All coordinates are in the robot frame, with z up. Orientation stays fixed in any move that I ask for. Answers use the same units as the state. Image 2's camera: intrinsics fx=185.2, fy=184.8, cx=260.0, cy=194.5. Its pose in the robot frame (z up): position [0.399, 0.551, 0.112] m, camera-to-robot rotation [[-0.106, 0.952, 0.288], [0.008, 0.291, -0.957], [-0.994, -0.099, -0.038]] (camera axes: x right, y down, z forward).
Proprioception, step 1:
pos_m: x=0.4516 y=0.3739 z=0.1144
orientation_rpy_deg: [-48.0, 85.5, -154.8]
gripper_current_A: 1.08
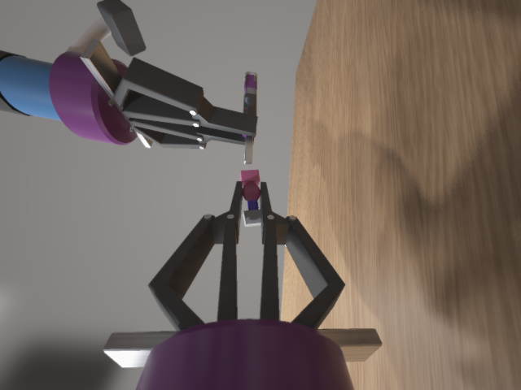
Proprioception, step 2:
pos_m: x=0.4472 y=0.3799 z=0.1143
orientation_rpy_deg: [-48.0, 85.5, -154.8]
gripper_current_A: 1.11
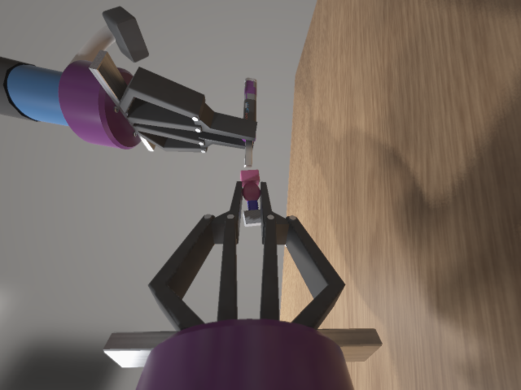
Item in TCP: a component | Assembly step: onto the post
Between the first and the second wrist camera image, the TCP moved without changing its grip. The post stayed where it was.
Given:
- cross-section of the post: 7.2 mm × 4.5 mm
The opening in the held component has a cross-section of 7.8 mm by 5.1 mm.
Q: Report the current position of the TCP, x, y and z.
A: x=0.4472 y=0.3799 z=0.1143
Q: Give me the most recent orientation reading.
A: [-48.0, 85.5, -154.8]
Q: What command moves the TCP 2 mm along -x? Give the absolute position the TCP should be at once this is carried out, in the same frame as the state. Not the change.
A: x=0.4452 y=0.3799 z=0.1143
